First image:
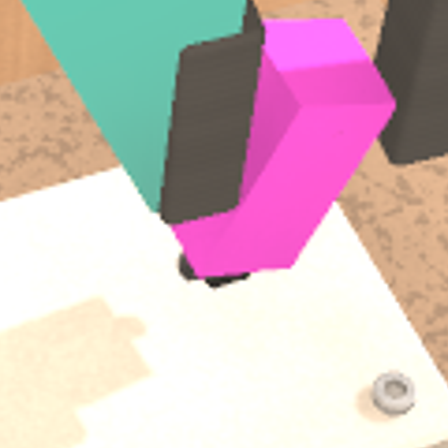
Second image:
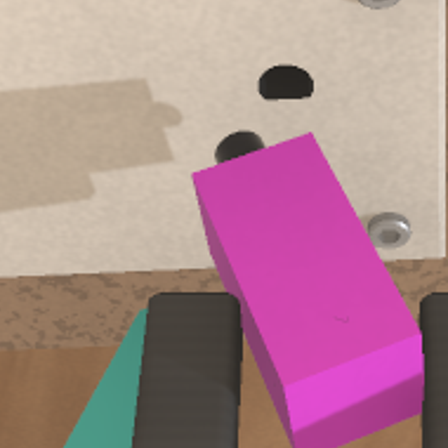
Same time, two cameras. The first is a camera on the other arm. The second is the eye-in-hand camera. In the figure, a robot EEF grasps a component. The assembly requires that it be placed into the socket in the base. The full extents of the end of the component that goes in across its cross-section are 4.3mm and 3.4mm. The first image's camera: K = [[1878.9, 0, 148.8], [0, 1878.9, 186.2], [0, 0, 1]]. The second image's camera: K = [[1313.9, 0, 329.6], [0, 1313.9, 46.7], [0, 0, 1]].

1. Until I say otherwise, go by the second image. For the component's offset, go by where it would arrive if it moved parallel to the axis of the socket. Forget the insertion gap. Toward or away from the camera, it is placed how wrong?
Too far away from the camera
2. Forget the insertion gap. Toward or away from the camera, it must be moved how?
Toward the camera
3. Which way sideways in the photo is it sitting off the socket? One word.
left
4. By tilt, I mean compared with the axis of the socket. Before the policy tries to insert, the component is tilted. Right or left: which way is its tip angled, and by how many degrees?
Left, 21 degrees
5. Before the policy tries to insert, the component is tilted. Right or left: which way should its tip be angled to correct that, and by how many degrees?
Right, 21 degrees
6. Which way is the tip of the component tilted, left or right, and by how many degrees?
Left, 21 degrees
